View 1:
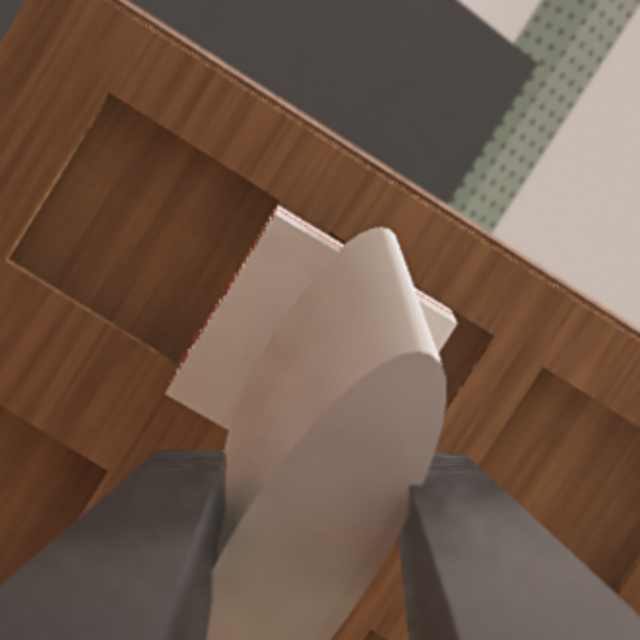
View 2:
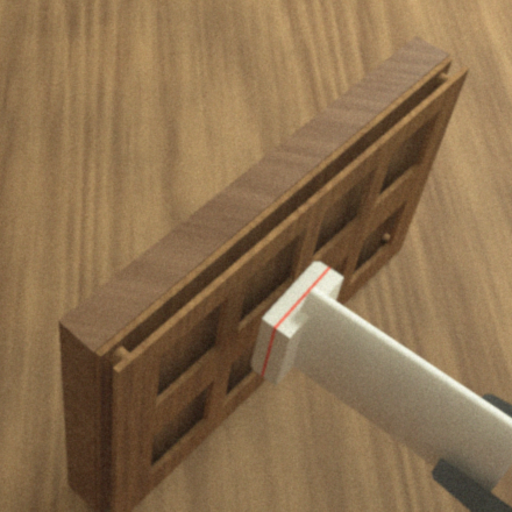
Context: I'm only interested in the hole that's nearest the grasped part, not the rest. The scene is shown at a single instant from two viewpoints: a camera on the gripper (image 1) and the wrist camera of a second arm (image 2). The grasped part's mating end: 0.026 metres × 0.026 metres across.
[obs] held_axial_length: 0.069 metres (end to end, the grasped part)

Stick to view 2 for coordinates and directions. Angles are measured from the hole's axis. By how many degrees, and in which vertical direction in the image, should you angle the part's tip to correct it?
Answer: 3° up
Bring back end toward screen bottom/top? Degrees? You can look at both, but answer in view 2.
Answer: Toward screen bottom, 3°
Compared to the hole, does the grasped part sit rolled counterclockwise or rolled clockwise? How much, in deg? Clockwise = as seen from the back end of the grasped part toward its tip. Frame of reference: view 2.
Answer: 1° counterclockwise
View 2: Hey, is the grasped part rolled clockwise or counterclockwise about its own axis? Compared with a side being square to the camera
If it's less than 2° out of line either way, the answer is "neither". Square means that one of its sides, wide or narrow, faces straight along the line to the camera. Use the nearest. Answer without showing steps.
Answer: Clockwise
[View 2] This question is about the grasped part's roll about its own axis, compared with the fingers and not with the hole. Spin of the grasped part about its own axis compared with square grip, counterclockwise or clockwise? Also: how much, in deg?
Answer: 30° clockwise
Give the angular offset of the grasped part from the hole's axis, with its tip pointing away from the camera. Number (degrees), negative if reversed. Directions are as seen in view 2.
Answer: -3
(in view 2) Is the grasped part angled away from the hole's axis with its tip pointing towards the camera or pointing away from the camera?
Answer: Towards
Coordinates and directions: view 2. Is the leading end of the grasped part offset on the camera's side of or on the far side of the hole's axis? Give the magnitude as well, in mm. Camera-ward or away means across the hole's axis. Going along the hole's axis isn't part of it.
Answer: 5 mm to the camera's side
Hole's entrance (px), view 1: [360, 366]
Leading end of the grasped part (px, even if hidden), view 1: [312, 340]
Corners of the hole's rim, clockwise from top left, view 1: [329, 231], [495, 336], [389, 497], [224, 395]
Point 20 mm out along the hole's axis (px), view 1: [357, 399]
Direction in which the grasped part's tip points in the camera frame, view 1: [-0.08, -0.15, 0.98]
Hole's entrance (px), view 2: [272, 280]
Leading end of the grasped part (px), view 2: [282, 313]
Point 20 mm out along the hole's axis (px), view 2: [327, 321]
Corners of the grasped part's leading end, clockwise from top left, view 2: [314, 261], [299, 310], [251, 364], [262, 317]
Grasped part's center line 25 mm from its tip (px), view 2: [357, 365]
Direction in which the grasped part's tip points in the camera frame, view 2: [-0.75, -0.51, 0.42]
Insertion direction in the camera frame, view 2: [-0.70, -0.53, 0.47]
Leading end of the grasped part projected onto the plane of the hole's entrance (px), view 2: [255, 293]
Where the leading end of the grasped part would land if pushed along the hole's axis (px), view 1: [316, 327]
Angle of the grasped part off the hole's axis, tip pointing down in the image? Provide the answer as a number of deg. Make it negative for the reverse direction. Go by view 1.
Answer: -3
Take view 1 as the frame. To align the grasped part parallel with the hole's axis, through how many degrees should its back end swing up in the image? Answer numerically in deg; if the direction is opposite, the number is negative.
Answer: 3
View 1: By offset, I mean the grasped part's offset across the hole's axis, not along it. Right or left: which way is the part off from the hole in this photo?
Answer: It's off to the left.
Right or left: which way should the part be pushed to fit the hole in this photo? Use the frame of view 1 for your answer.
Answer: It should be pushed to the right.
